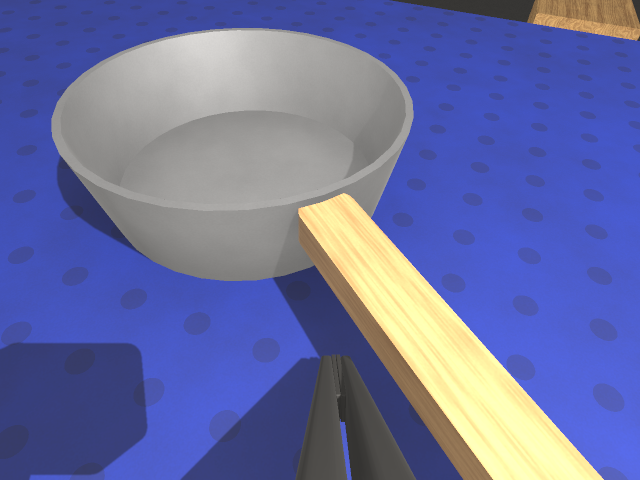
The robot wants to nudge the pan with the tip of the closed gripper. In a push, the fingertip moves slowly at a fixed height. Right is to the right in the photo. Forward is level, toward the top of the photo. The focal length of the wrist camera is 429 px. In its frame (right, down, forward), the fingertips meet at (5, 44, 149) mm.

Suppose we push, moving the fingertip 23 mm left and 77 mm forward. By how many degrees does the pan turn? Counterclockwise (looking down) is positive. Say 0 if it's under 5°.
0

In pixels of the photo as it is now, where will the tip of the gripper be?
(282, 213)

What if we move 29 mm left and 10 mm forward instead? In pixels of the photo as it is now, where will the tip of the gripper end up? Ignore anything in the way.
(255, 338)

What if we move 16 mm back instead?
(336, 412)

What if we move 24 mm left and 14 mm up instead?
(261, 343)
